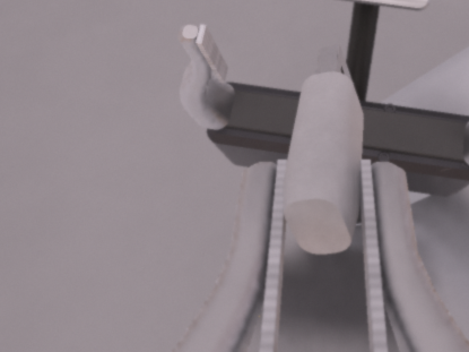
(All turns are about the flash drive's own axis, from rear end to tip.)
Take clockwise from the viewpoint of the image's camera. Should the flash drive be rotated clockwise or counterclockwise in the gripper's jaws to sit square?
Clockwise
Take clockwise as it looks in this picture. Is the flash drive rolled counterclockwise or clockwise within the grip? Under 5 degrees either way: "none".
Counterclockwise
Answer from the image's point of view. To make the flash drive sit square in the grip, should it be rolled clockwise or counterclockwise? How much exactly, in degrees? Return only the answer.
17 degrees clockwise
